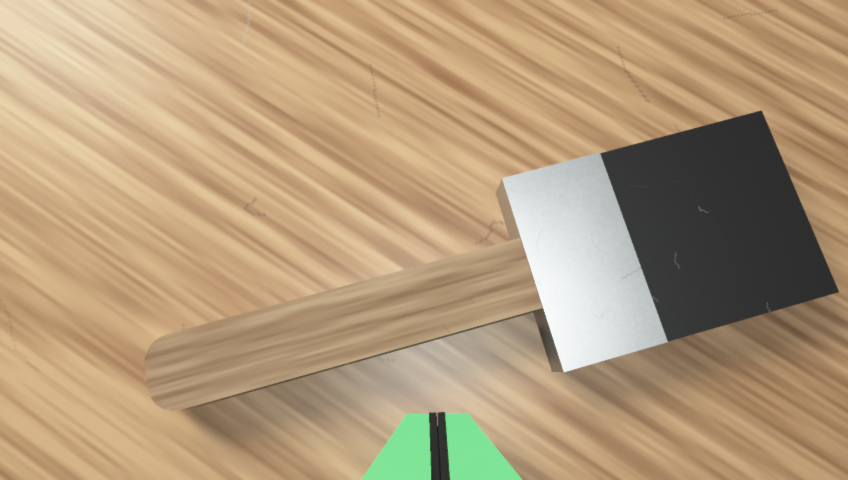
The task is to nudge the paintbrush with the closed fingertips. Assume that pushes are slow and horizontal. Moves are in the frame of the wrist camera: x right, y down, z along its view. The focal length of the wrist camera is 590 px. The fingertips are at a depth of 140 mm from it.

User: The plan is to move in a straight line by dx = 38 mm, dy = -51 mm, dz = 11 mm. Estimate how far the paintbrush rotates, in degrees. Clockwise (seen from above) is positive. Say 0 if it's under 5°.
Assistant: 0
